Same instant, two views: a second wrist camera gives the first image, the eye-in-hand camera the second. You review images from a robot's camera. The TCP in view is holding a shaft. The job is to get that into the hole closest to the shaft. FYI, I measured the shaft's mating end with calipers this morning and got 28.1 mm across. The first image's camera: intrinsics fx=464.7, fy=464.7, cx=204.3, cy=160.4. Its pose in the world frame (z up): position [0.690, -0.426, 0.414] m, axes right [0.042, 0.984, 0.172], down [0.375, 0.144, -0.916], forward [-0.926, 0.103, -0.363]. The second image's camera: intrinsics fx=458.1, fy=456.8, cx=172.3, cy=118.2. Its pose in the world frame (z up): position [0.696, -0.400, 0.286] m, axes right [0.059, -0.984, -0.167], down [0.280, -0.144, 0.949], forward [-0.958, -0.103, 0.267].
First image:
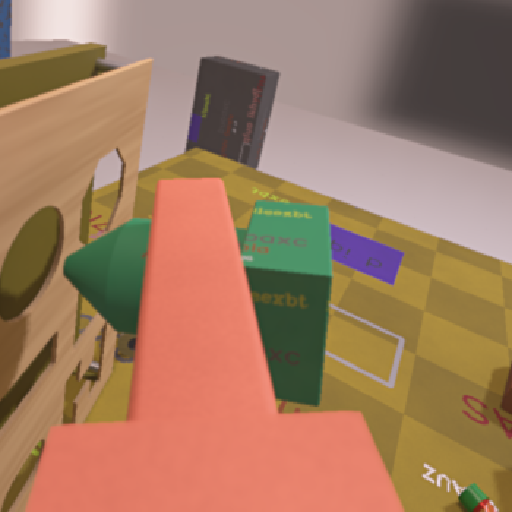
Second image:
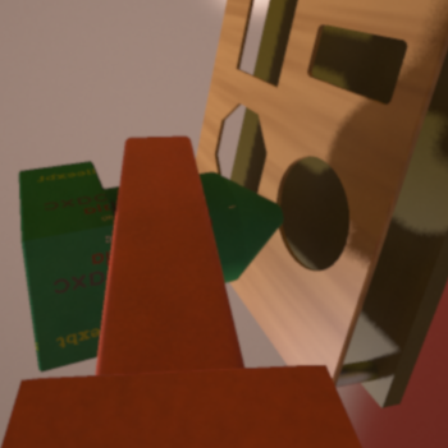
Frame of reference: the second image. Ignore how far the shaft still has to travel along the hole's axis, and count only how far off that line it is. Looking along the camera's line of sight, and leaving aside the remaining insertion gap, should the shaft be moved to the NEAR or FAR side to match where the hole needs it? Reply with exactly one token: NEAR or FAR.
NEAR

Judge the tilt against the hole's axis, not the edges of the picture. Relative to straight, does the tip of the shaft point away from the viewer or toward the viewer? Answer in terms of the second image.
toward

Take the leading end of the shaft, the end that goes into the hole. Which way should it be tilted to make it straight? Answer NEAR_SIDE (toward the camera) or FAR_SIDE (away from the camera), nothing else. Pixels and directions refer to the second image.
FAR_SIDE
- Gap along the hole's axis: 9.0 mm
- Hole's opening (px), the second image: x=308, y=212
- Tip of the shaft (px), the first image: x=68, y=266
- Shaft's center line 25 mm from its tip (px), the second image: x=190, y=231
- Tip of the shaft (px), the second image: x=277, y=214
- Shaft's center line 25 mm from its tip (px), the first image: x=160, y=277

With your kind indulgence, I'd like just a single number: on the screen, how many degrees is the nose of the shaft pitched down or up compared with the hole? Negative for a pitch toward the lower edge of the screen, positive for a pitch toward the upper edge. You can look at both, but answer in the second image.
+8.9°
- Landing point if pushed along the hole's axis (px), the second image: x=304, y=213
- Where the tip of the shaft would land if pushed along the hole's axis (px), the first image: x=37, y=256
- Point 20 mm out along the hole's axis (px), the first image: x=104, y=284
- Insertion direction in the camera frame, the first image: [-0.96, -0.24, 0.16]
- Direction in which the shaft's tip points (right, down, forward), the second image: [0.95, -0.11, 0.30]
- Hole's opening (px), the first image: x=34, y=262

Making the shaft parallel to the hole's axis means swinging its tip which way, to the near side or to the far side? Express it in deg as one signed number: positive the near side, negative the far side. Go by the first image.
6.2

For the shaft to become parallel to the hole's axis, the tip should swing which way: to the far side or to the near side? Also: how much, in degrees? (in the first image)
6.2 deg to the near side
